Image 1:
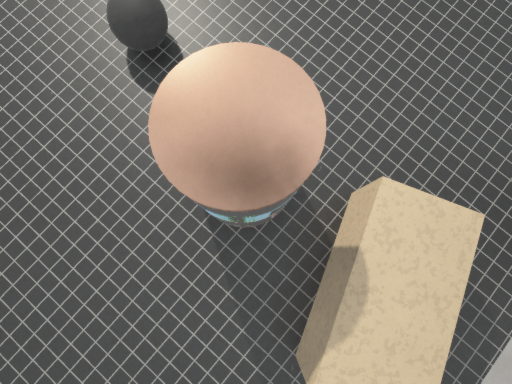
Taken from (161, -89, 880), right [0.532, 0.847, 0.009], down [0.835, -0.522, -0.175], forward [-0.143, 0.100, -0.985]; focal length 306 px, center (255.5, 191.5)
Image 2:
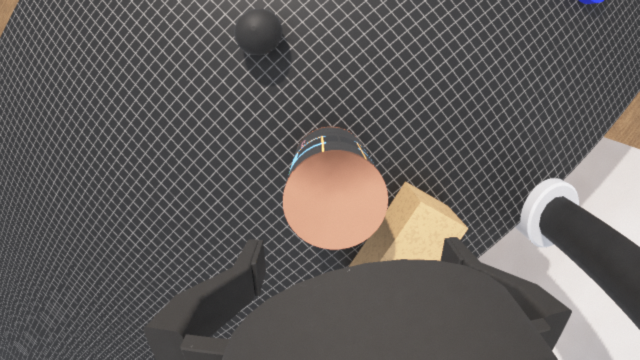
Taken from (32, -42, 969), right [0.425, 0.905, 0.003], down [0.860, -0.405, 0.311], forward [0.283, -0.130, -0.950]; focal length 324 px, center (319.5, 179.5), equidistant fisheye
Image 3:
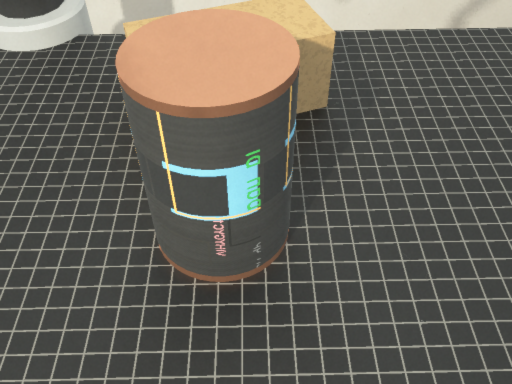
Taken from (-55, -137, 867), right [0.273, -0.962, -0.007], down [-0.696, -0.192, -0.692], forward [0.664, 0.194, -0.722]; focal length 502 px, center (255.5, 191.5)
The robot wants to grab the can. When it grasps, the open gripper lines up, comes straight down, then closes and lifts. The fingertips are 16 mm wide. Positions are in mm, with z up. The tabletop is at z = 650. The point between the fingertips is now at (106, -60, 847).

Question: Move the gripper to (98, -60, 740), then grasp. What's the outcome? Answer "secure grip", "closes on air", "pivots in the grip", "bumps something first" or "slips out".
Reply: secure grip
